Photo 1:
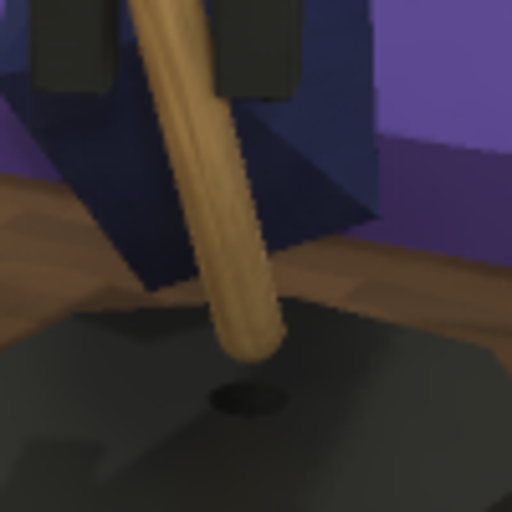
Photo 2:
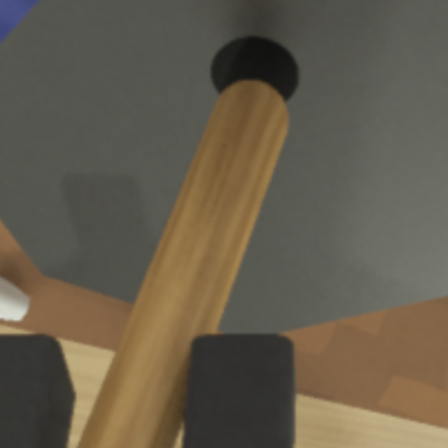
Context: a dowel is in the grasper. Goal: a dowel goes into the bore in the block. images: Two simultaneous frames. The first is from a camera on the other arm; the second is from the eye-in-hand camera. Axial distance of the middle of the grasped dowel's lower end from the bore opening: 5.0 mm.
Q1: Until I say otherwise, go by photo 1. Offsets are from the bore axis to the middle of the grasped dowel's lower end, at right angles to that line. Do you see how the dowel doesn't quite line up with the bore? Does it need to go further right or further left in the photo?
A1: It needs to go further left.
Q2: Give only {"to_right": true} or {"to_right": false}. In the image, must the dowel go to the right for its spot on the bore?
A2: {"to_right": false}
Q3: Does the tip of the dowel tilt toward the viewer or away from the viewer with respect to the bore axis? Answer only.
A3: away
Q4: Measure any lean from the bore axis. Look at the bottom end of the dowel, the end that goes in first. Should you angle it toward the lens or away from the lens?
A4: toward
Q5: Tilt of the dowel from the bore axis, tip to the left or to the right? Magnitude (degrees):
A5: right, 14 degrees
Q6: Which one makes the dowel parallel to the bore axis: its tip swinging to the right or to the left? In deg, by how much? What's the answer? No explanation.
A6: left, 14 degrees
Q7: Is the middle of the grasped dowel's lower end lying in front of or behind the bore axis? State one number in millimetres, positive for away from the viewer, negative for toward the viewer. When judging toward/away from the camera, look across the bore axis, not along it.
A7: 1.2
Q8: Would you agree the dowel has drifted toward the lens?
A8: No
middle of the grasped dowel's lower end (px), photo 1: (257, 357)
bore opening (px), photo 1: (248, 398)
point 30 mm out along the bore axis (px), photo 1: (252, 166)
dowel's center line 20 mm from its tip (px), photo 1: (219, 212)
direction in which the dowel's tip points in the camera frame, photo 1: [0.29, 0.80, 0.52]
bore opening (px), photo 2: (255, 74)
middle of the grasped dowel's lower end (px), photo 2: (260, 94)
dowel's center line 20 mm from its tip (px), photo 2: (207, 232)
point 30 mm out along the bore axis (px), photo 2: (242, 268)
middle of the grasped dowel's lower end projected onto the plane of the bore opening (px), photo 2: (262, 65)
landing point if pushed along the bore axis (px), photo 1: (256, 394)
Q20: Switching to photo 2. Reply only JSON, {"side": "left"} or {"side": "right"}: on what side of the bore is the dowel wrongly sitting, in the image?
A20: {"side": "right"}
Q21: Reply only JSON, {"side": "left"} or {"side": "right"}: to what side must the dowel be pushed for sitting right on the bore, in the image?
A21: {"side": "left"}
